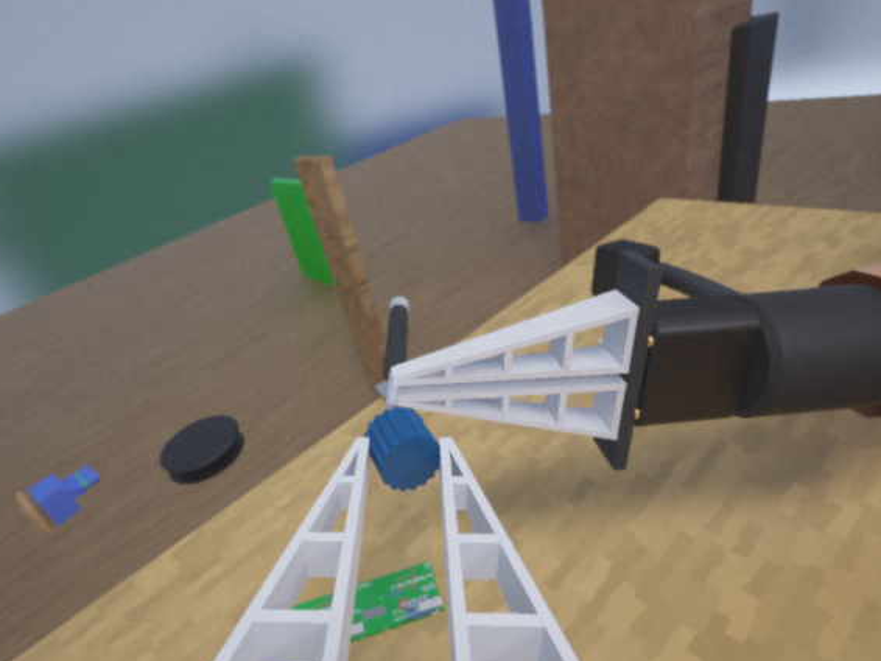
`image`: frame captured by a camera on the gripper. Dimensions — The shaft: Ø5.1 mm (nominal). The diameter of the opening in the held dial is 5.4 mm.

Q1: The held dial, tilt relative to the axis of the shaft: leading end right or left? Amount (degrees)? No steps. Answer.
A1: 22 deg left
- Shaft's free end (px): (391, 409)
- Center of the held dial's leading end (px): (393, 433)
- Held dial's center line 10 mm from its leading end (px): (403, 449)
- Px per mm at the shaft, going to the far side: 2.2
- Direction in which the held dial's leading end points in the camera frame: [-0.35, -0.41, 0.84]
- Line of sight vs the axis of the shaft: 34 deg
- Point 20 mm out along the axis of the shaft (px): (389, 441)
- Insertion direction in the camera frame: [0.03, -0.45, 0.89]
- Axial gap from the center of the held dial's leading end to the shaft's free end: 14.6 mm
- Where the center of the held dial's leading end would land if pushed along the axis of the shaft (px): (394, 410)
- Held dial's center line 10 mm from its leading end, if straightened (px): (392, 450)
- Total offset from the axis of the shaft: 1.2 mm
